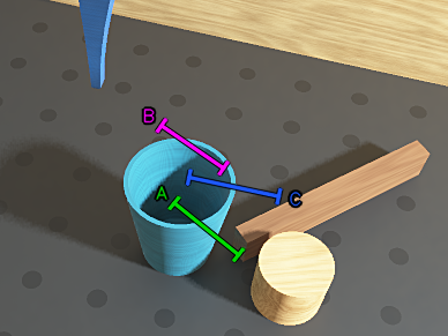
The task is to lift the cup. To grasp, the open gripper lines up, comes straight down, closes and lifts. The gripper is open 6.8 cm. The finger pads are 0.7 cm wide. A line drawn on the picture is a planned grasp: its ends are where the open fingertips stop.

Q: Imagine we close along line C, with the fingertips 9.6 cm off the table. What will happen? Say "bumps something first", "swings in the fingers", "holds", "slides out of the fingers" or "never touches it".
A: never touches it
